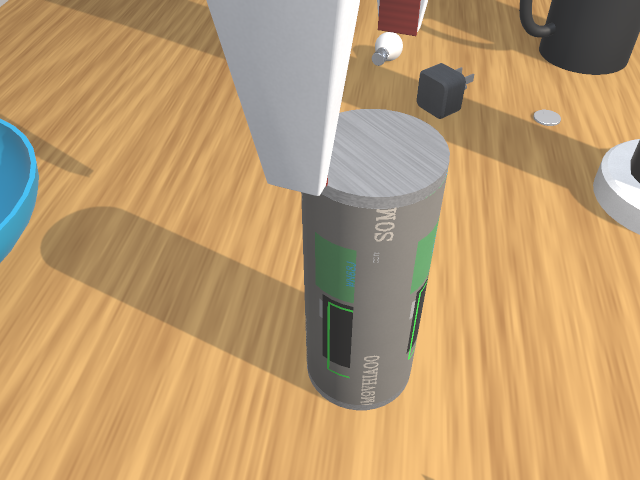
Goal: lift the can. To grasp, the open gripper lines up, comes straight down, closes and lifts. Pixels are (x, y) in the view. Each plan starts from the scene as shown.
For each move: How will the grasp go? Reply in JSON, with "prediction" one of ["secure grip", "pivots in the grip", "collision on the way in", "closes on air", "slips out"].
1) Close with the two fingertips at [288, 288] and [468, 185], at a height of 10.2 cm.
{"prediction": "secure grip"}
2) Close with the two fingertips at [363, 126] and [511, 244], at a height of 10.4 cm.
{"prediction": "slips out"}
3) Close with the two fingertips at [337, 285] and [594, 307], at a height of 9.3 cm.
{"prediction": "collision on the way in"}
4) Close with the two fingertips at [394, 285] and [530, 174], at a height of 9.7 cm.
{"prediction": "collision on the way in"}
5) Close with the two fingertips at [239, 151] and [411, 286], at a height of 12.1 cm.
{"prediction": "slips out"}
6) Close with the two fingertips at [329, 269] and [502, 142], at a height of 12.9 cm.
{"prediction": "slips out"}
